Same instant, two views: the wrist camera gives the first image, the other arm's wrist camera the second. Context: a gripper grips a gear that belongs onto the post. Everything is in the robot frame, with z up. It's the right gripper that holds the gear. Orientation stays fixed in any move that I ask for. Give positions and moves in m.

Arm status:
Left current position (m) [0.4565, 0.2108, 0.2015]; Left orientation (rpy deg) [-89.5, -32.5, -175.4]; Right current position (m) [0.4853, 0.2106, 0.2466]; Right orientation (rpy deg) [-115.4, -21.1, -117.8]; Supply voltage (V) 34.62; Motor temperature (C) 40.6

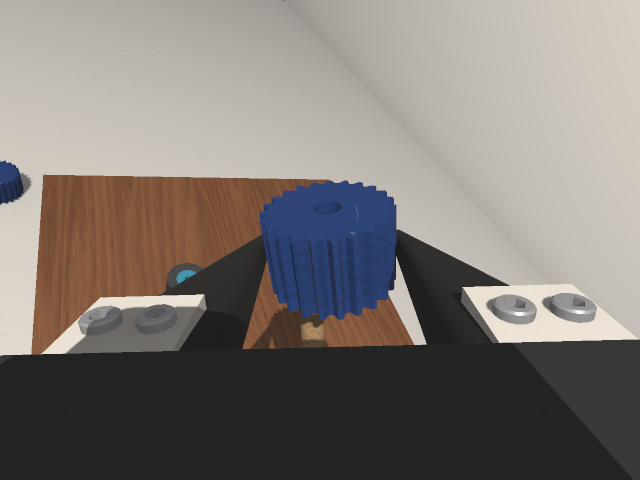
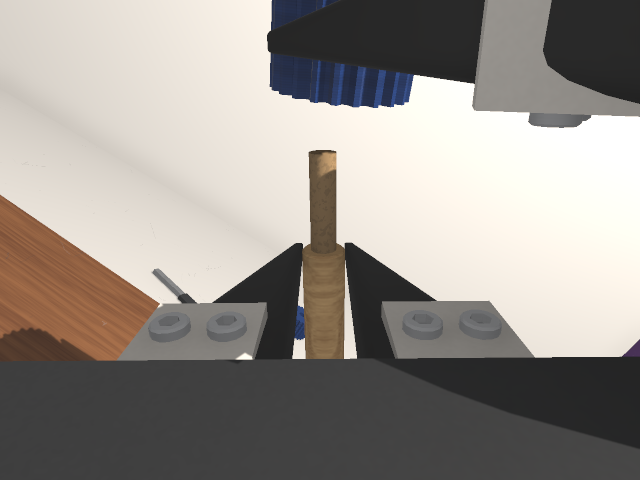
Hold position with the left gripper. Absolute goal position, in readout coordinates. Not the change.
[0.4565, 0.2108, 0.2015]
